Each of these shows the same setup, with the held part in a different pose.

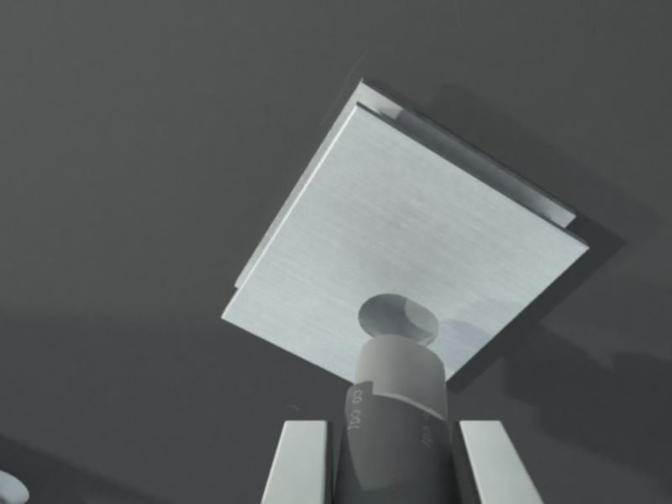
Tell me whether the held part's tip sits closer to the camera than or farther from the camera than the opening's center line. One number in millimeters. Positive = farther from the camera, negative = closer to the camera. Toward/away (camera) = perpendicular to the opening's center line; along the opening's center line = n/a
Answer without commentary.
-2.7

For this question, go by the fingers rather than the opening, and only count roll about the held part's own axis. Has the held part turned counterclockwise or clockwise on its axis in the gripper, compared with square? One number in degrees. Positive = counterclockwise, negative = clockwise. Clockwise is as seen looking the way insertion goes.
-29.3

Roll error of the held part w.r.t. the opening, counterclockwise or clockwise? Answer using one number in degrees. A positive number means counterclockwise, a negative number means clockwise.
1.1

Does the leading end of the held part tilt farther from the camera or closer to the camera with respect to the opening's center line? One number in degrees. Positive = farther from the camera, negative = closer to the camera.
0.0

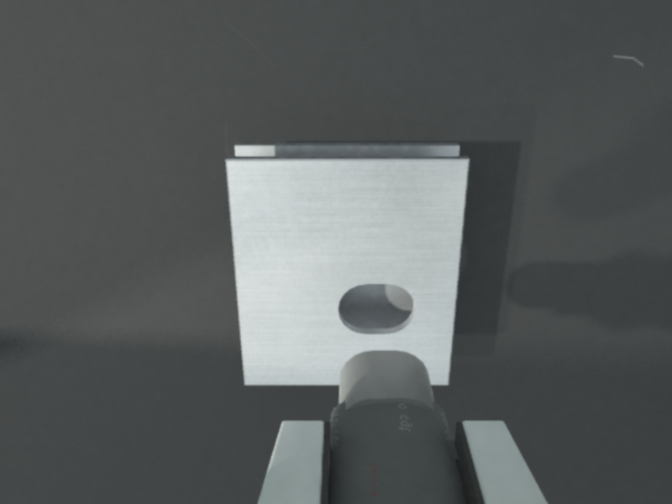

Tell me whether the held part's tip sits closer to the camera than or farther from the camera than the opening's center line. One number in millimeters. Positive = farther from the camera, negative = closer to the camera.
0.0

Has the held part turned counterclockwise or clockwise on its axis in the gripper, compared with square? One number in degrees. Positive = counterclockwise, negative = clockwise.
0.0

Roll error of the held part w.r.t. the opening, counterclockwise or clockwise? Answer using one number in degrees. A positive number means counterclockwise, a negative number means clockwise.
0.0

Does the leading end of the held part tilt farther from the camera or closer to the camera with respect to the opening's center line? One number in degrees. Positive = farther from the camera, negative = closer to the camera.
0.0

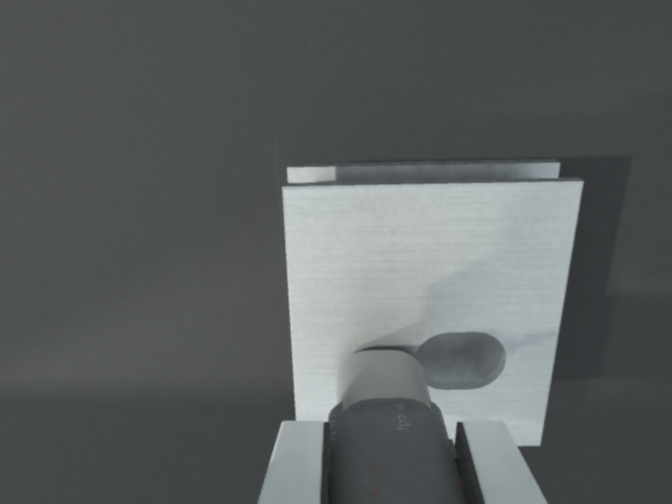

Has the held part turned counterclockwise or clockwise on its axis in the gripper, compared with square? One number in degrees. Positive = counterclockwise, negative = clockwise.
0.0

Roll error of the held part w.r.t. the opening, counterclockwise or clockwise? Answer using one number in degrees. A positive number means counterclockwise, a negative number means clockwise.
-0.8

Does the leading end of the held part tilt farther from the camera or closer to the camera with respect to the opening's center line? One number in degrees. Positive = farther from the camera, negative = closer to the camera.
-0.3

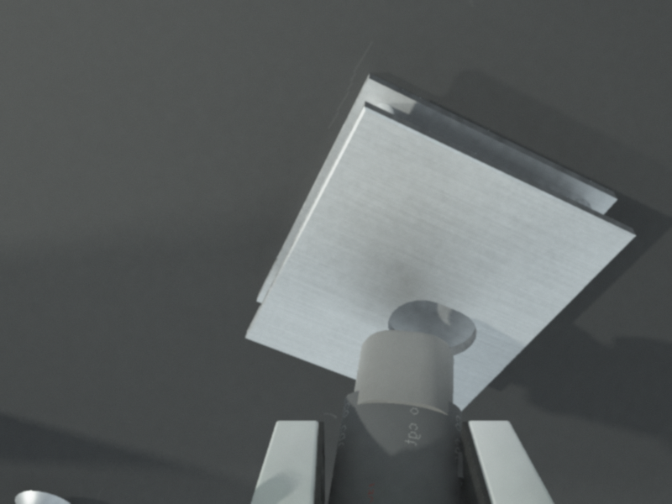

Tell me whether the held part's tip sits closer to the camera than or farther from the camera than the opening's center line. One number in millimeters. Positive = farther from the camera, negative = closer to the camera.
-2.8

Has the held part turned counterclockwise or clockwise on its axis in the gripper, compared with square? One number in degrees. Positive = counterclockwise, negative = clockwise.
1.5

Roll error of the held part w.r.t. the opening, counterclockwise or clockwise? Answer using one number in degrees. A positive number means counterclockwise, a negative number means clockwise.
25.1

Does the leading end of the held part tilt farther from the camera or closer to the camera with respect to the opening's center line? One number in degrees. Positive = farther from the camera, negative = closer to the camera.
-6.8

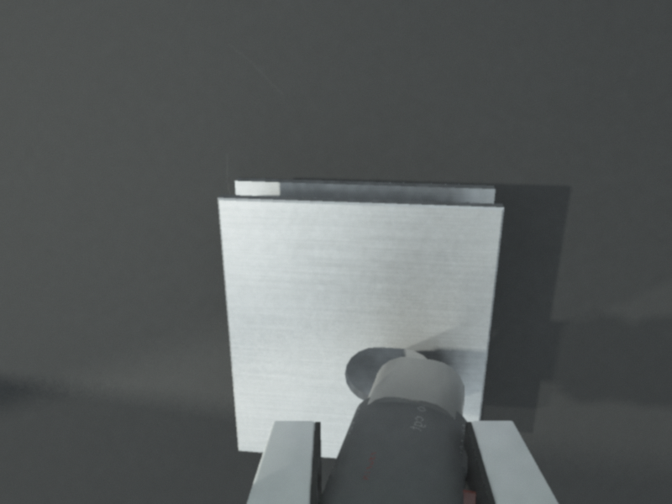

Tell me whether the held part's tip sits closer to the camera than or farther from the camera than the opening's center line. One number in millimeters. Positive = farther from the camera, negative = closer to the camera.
-0.1

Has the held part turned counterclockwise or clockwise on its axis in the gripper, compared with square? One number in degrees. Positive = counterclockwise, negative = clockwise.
-0.6

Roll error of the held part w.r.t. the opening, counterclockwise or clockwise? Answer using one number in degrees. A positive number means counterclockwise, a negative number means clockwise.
0.0

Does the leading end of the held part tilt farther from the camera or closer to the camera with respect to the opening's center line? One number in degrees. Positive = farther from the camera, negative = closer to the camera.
3.1

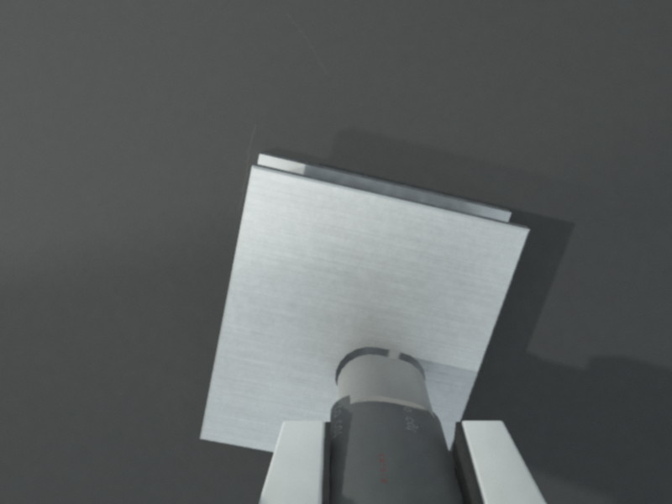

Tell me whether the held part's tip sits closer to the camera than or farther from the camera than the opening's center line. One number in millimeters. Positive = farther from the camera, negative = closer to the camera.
0.1

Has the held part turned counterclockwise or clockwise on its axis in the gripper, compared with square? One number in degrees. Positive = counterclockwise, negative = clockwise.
-13.5

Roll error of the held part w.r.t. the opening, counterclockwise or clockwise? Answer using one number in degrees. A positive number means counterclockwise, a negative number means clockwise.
0.0

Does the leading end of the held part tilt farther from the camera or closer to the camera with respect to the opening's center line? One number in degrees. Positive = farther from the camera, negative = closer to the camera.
-0.1

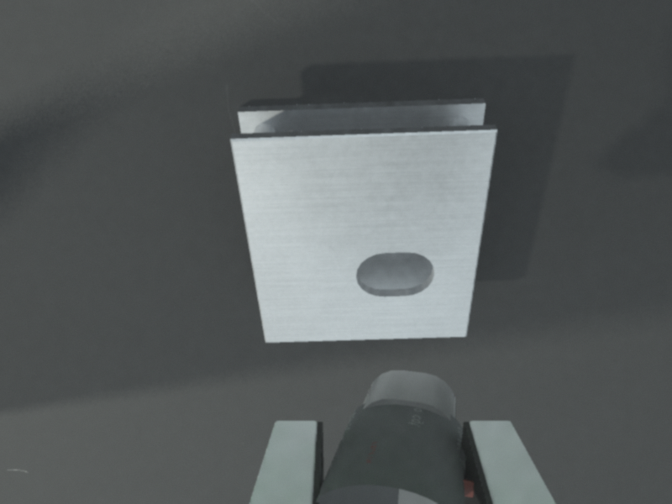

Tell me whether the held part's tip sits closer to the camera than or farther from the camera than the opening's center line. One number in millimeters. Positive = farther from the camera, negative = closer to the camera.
6.7

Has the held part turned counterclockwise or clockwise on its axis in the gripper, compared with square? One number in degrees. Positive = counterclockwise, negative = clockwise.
-3.0

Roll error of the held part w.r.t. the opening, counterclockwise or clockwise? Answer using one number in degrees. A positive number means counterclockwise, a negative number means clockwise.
-2.0

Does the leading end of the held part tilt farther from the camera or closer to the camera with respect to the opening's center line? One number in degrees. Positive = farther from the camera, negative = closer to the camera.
31.2

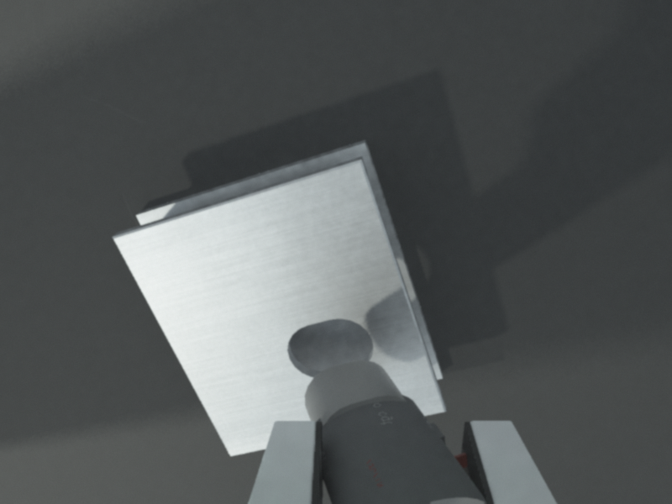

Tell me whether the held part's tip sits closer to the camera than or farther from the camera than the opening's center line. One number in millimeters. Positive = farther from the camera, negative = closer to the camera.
3.6

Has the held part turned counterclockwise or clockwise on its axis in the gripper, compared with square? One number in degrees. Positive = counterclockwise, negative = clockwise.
8.9

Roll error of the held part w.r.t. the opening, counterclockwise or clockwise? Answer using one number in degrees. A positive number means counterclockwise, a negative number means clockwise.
-11.0

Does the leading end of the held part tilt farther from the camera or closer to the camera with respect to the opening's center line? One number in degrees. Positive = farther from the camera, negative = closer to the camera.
11.8
